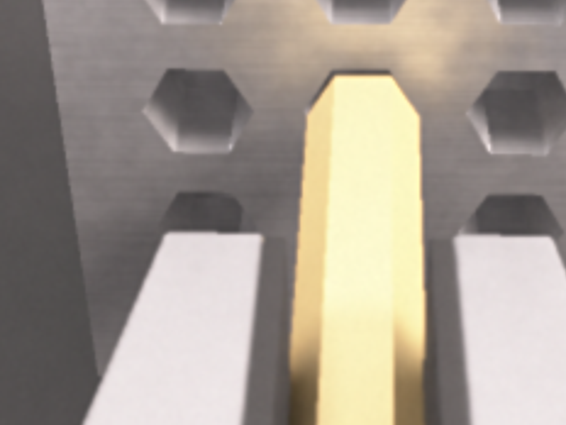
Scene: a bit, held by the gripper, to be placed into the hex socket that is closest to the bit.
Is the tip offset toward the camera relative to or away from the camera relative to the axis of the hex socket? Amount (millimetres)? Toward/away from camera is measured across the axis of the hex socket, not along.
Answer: toward, 1.1 mm
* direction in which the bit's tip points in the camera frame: [0.04, -0.68, 0.74]
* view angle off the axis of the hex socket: 31°
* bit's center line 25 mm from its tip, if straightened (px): x=361, y=363

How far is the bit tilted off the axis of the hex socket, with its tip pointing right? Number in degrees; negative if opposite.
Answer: +1

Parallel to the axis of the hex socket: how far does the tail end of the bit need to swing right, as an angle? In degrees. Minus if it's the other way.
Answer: +1
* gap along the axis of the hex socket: 1.8 mm
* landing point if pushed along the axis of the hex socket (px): x=363, y=98
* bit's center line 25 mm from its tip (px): x=356, y=394

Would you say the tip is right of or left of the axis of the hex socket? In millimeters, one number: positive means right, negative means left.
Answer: +0.2

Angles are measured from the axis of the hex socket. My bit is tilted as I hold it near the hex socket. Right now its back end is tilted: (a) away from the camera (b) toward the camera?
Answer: a

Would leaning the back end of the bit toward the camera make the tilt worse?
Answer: No
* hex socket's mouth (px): x=360, y=112
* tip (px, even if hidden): x=362, y=112
